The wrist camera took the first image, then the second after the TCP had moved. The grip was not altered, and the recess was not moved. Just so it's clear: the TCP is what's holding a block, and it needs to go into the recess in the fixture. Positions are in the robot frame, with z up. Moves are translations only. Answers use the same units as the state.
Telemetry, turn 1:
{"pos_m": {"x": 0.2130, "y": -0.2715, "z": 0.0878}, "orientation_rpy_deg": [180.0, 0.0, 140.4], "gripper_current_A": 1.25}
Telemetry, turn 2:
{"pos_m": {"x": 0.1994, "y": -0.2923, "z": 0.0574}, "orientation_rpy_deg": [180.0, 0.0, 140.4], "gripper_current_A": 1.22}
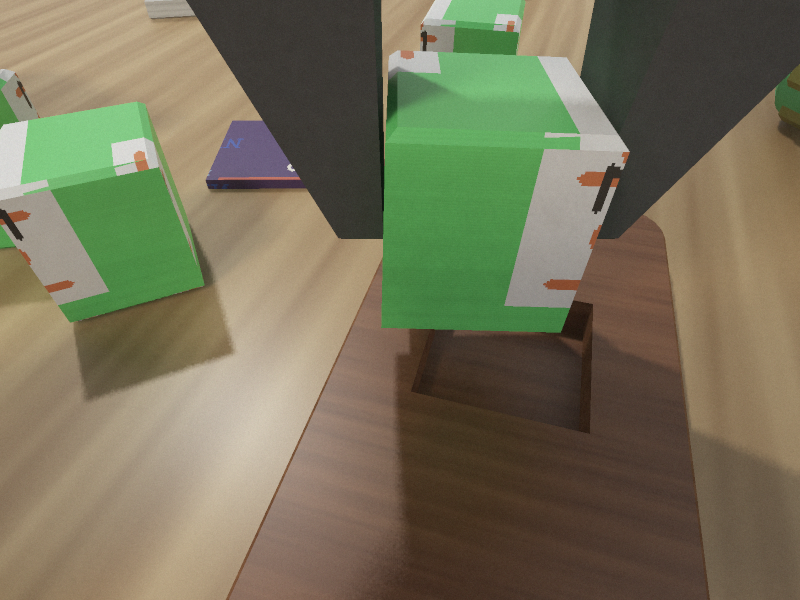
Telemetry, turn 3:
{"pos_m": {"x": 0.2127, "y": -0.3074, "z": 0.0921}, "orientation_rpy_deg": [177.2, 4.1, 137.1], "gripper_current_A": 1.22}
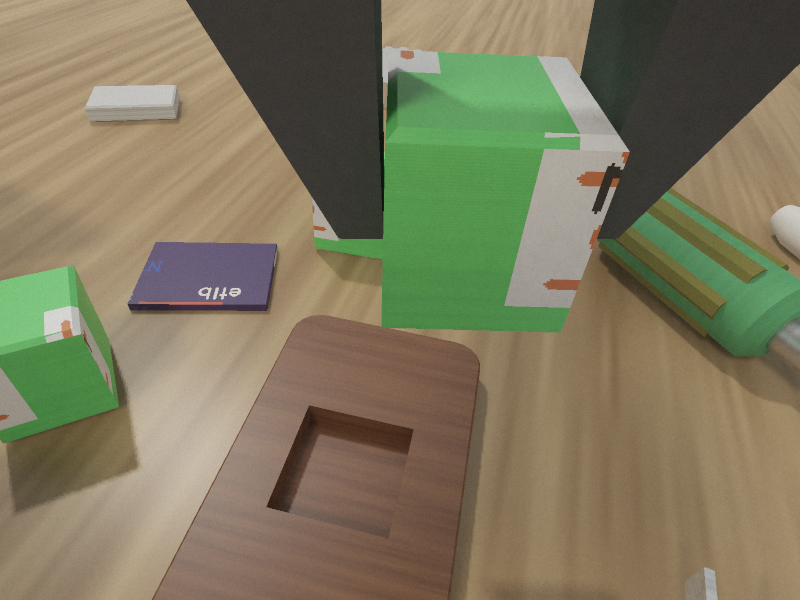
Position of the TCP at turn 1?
{"x": 0.2130, "y": -0.2715, "z": 0.0878}
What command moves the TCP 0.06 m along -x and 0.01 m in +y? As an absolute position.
{"x": 0.1527, "y": -0.2974, "z": 0.0921}
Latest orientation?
[177.2, 4.1, 137.1]
